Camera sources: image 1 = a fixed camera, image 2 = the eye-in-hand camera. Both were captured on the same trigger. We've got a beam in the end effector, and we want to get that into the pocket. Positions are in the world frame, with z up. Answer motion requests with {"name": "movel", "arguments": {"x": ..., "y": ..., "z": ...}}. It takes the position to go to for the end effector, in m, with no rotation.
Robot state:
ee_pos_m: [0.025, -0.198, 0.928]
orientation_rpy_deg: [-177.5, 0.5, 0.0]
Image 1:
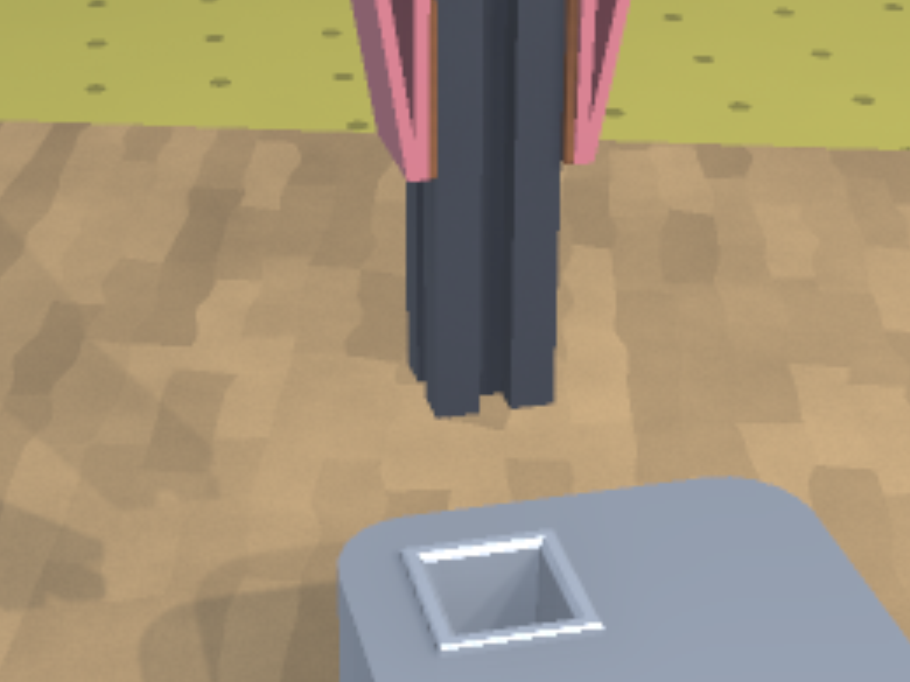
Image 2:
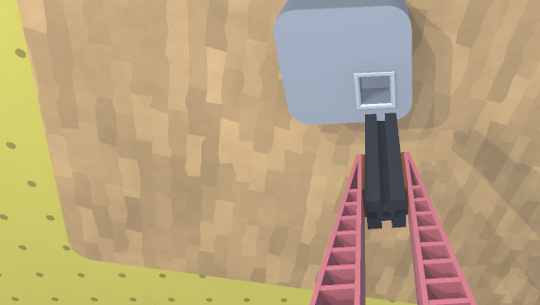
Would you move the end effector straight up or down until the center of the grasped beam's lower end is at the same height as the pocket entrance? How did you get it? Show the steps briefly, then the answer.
Now at [0.025, -0.198, 0.928]
Move by [0.000, 0.000, -0.029]
x: 0.025 + 0.000 = 0.025
y: -0.198 + 0.000 = -0.198
z: 0.928 - 0.029 = 0.899
Answer: {"name": "movel", "arguments": {"x": 0.025, "y": -0.198, "z": 0.899}}
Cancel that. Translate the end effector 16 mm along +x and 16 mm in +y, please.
{"name": "movel", "arguments": {"x": 0.041, "y": -0.182, "z": 0.928}}
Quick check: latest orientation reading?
[-177.5, 0.5, 0.0]
